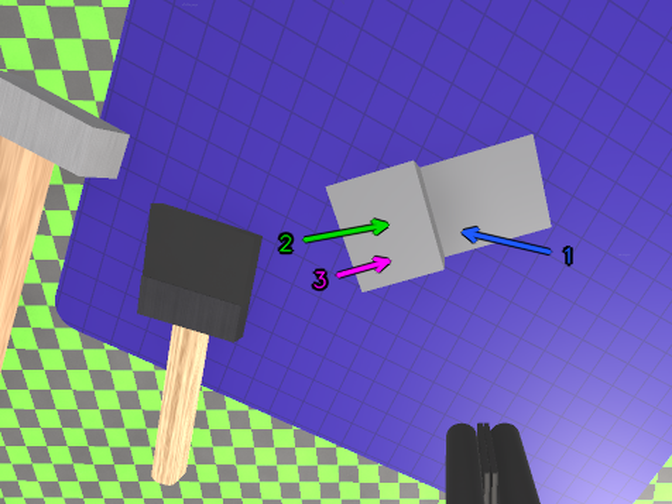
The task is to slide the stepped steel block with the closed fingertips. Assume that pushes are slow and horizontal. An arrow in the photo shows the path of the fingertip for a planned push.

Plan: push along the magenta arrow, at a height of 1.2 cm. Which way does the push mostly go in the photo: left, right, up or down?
right

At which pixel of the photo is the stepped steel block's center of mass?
(417, 218)

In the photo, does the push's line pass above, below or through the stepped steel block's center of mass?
Below it

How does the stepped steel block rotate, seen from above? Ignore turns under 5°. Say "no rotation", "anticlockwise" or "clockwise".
anticlockwise
